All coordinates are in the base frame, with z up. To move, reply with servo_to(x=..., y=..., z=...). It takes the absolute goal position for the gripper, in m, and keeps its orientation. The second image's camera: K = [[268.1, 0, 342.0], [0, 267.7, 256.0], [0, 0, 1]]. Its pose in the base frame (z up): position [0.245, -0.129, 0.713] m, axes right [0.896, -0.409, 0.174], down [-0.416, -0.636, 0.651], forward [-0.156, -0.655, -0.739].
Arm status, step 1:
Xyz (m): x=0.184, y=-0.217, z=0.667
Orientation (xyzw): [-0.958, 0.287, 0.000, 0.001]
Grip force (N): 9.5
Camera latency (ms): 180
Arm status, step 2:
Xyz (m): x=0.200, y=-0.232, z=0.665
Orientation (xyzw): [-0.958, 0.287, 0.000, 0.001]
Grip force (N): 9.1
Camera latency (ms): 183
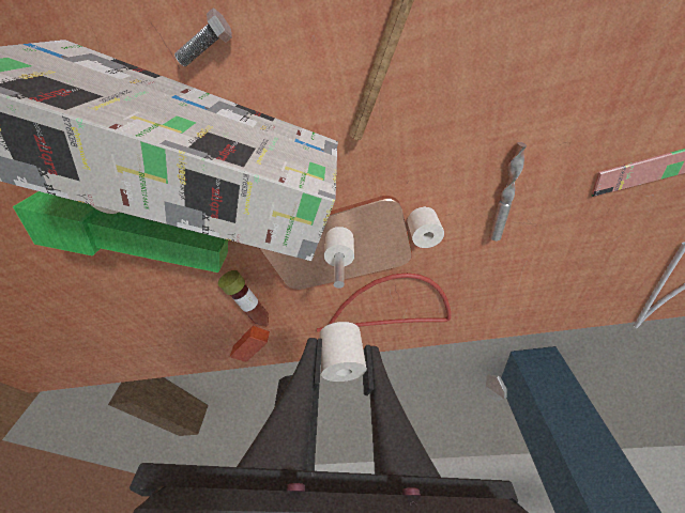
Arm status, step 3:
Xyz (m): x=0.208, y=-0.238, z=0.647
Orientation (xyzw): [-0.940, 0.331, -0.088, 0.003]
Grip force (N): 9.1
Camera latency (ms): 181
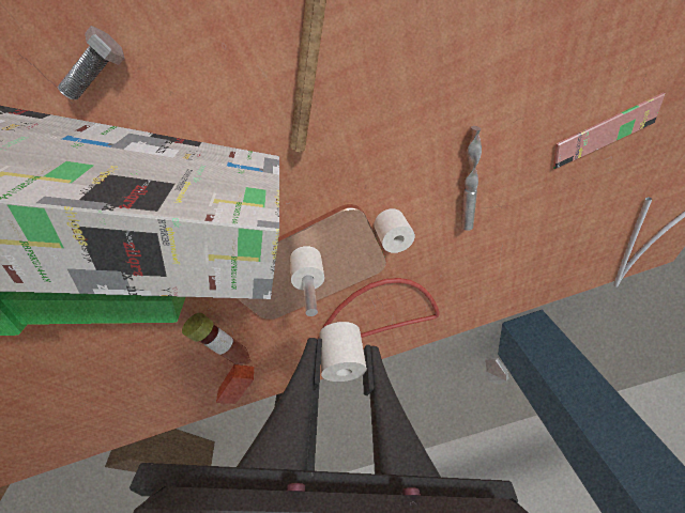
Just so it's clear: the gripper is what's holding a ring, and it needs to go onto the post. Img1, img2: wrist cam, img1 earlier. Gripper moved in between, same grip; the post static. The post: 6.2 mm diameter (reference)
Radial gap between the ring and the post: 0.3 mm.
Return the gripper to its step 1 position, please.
servo_to(x=0.184, y=-0.217, z=0.667)
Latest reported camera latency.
181 ms
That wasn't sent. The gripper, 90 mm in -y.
servo_to(x=0.208, y=-0.328, z=0.647)
